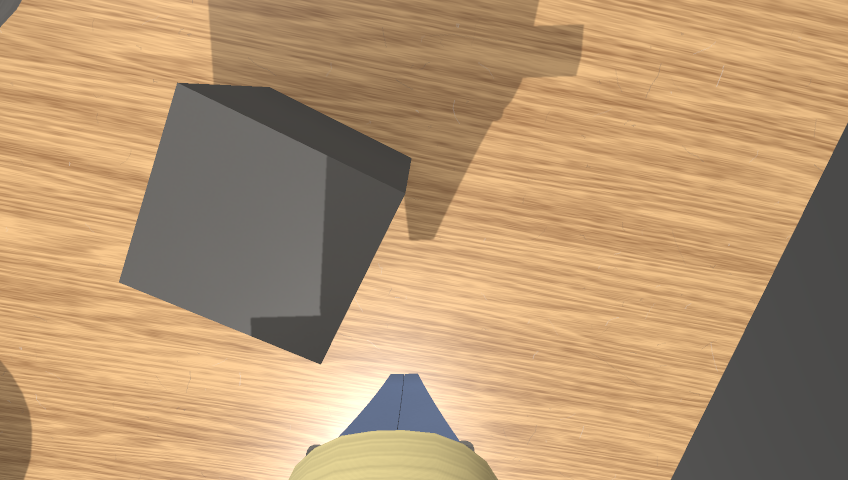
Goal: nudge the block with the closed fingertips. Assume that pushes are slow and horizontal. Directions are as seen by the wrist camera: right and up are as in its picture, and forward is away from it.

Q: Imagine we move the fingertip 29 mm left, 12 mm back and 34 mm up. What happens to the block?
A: It slides, and turns clockwise by about 10° (seen from above).
